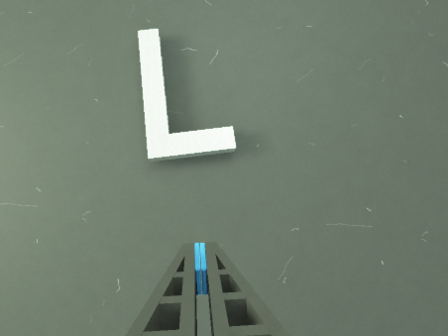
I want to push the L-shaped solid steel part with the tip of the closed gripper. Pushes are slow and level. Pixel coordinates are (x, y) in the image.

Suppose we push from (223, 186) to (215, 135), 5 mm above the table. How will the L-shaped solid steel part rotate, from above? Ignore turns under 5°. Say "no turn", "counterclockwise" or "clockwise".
counterclockwise
